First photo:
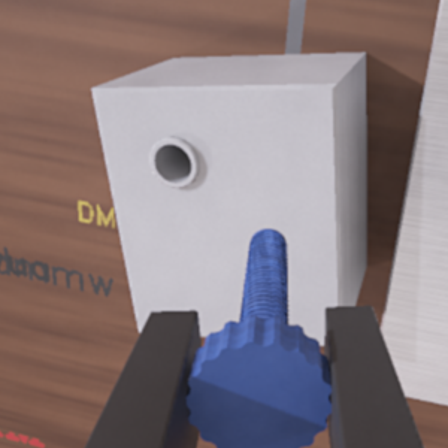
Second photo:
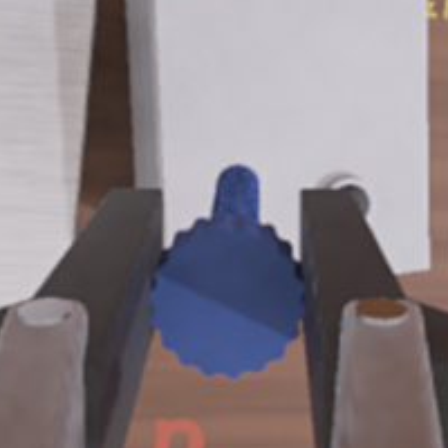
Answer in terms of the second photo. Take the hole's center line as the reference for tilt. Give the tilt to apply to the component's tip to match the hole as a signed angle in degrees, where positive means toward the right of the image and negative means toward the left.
-14°
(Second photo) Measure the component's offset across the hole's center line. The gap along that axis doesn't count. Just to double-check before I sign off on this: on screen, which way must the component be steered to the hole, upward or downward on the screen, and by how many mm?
Downward, 10.7 mm
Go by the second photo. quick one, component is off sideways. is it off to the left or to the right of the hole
to the left
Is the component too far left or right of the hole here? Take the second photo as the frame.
left
